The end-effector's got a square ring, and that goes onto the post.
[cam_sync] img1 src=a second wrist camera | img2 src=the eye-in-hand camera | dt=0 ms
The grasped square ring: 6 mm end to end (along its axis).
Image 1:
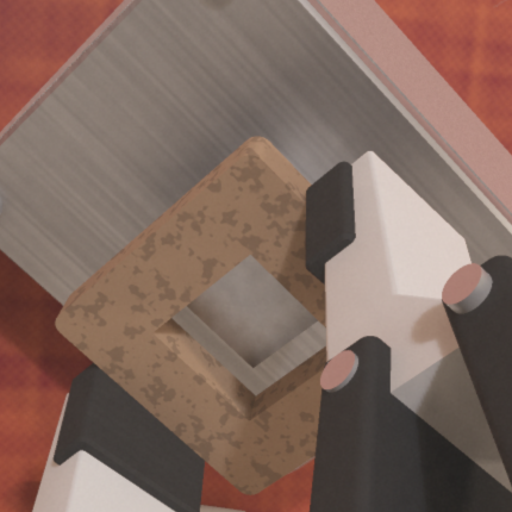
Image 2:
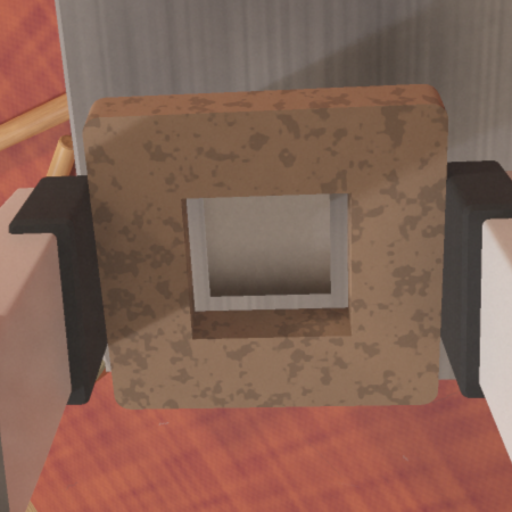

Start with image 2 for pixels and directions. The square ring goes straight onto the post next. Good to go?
Yes. It's lined up and straight, so guide it straight on.
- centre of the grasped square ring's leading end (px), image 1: (256, 318)
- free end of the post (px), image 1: (253, 305)
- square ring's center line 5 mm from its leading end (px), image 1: (251, 336)
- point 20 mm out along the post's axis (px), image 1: (230, 385)
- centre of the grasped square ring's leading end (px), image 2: (268, 242)
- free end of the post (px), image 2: (268, 242)
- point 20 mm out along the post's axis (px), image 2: (269, 333)
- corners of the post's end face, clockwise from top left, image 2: (202, 190), (329, 185), (330, 293), (210, 296)
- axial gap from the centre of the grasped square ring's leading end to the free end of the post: 1.9 mm
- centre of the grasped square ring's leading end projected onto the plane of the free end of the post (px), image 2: (268, 235)
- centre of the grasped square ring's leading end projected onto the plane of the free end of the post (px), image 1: (258, 311)

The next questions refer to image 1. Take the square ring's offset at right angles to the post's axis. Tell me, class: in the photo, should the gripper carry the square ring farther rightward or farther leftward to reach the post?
It should carry it farther leftward.

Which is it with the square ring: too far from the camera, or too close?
Too far from the camera, 0.6 mm.

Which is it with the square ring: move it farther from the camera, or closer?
Move it closer to the camera, 0.6 mm.
